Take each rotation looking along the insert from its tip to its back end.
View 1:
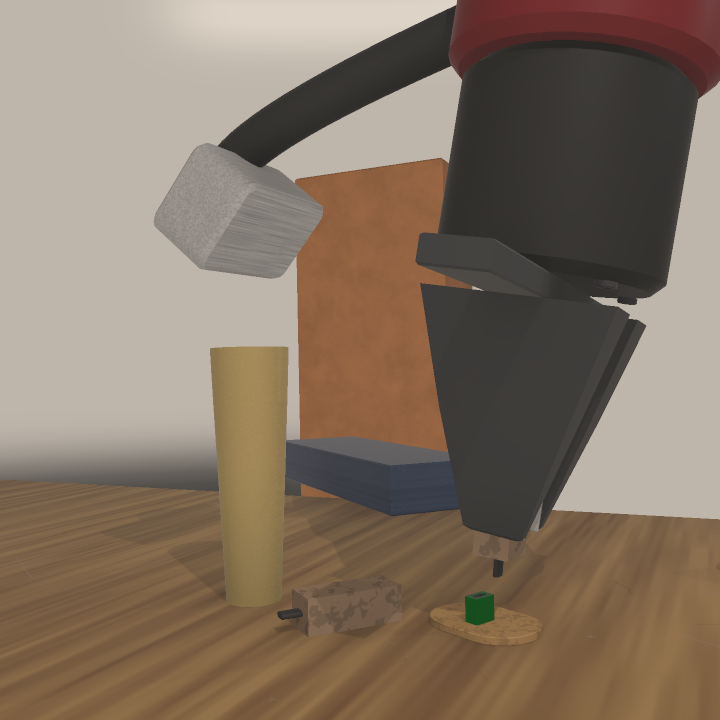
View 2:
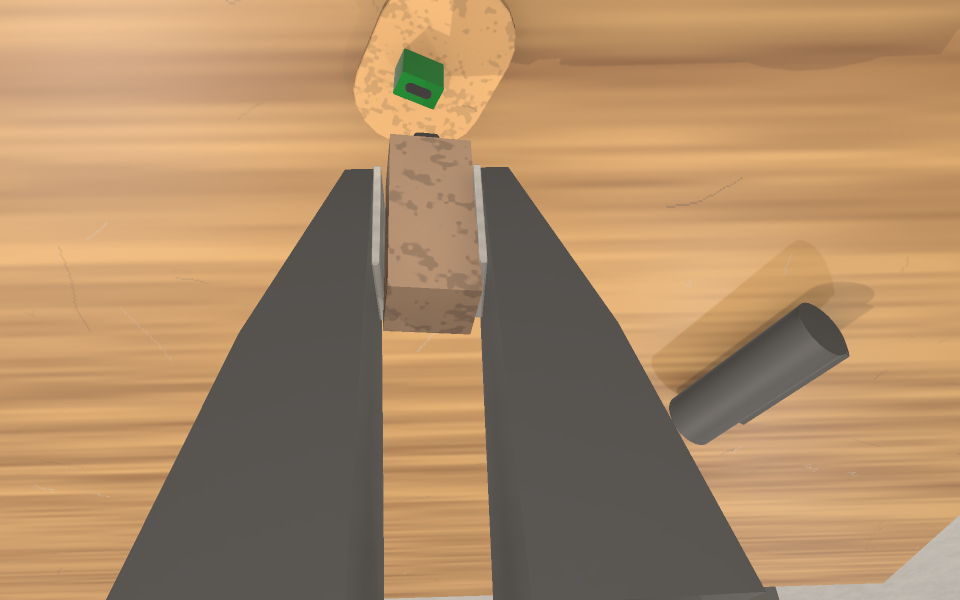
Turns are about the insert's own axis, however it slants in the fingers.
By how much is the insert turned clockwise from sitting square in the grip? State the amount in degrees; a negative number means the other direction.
-7
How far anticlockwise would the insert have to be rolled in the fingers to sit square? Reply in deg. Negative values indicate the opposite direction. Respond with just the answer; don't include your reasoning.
-7
